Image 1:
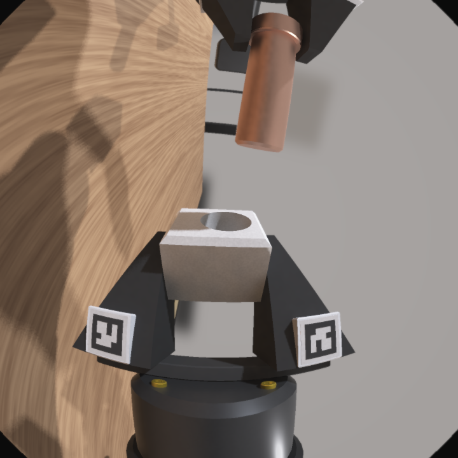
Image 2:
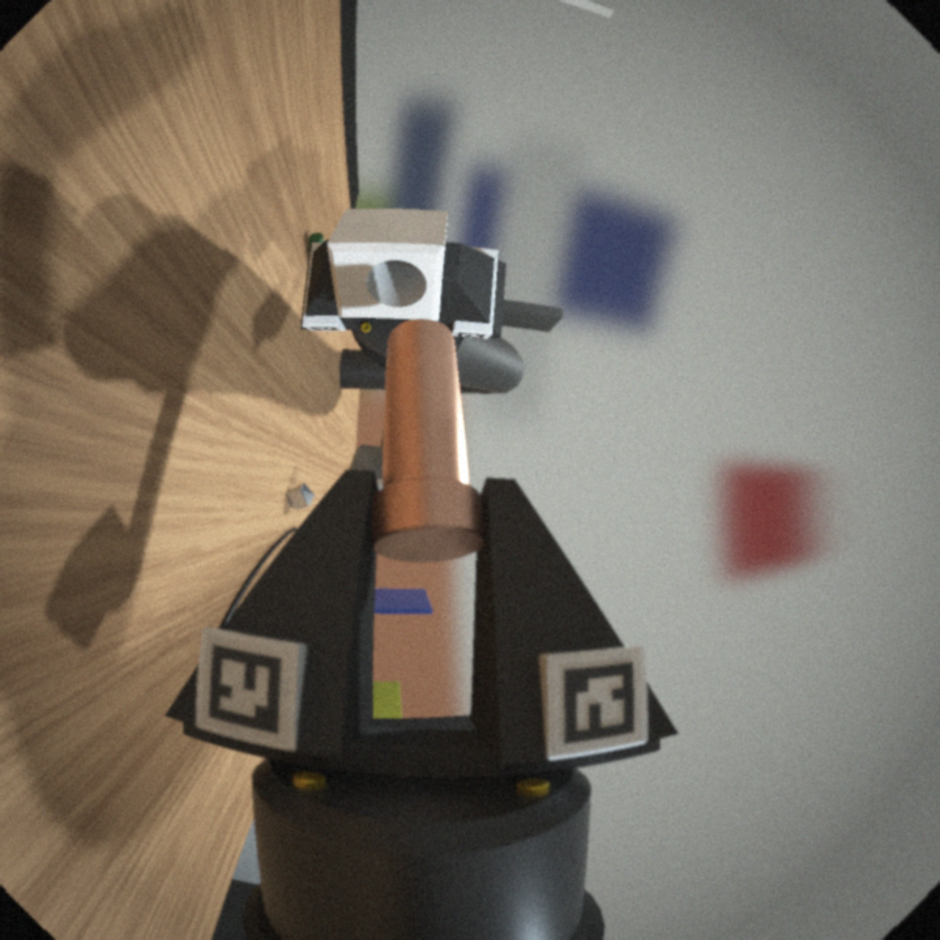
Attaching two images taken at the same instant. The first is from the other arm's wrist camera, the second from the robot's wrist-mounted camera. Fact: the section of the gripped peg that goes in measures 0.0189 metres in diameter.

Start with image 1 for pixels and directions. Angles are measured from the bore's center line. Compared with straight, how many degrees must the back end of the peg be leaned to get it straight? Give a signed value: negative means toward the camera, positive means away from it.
-4°

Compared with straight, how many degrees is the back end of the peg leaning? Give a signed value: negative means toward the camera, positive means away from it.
+4°

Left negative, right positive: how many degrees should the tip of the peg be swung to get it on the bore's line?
5°

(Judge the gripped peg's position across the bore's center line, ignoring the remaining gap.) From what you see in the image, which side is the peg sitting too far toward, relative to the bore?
The right

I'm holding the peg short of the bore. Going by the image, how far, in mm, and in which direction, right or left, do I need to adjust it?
10.6 mm, left

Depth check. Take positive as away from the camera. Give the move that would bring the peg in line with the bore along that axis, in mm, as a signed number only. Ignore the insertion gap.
-3.7
